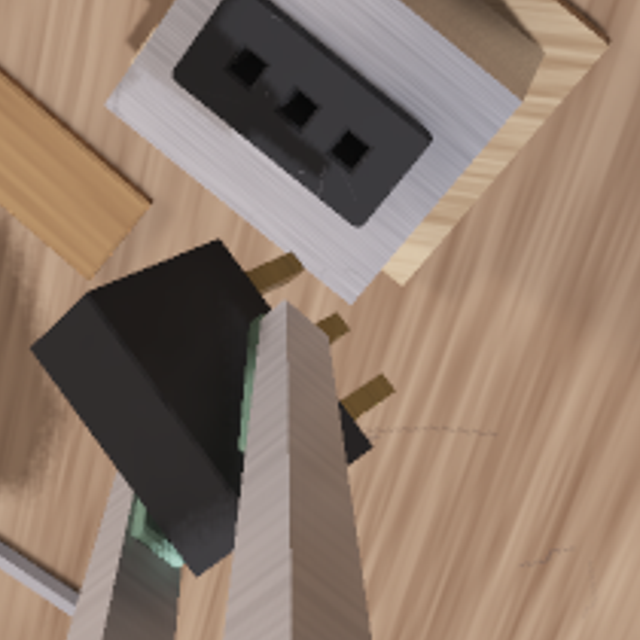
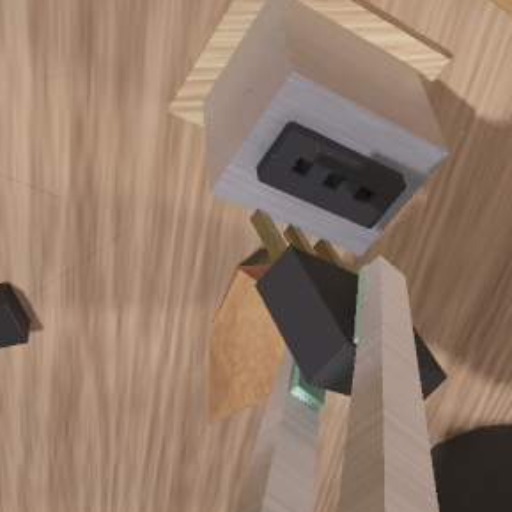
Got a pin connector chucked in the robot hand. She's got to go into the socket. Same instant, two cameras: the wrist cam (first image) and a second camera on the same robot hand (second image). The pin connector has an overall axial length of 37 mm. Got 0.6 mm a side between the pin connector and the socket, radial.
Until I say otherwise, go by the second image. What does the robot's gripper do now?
Tilt the pin connector's tail end 15° left and 4° toward the camera, pivoting on its tip. Roll it 10° counterclockwise, as seen from its tail end. Shift the pin connector 10.0 mm right and 17.0 mm away from the camera. Then push it straight in.
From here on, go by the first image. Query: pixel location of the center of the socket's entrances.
(298, 109)
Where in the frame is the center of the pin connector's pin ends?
(336, 326)
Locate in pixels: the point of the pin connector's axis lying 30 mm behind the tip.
(184, 413)
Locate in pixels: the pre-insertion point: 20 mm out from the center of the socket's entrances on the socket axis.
(257, 145)
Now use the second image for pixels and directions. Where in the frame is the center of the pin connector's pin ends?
(291, 230)
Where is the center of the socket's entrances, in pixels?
(333, 182)
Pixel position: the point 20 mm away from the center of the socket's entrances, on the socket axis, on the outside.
(348, 244)
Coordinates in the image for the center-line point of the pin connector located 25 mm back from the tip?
(349, 328)
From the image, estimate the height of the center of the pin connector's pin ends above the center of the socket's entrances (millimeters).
32.2 mm
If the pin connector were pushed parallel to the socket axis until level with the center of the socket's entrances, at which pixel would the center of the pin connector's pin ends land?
(273, 126)
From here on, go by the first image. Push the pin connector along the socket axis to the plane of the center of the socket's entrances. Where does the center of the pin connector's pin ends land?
(387, 241)
